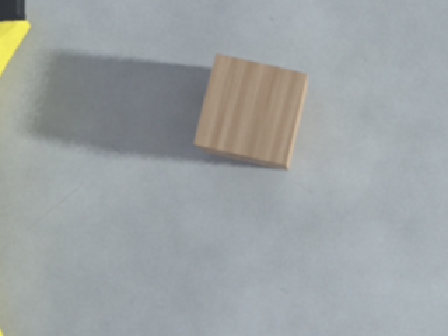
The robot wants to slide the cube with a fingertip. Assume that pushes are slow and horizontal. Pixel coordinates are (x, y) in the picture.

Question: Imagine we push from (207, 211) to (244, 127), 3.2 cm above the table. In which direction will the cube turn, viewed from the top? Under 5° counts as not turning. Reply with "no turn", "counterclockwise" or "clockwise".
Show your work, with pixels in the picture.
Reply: In the picture, it goes mostly up.
The center of mass is at (253, 114).
The push's line passes through the center of mass.
Pushing up, through the center of mass, slides it with almost no turn.
Answer: no turn
